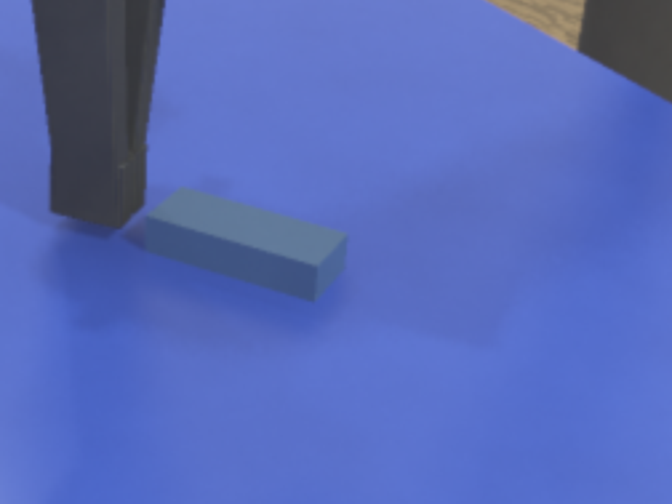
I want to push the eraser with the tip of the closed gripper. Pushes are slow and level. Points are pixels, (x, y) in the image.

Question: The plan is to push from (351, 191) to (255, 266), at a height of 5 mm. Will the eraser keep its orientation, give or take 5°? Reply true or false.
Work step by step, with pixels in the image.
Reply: In the image, it goes mostly left.
The center of mass is at (245, 242).
The push's line passes below the center of mass.
Pushing left, below the center of mass, turns it clockwise.
Answer: false
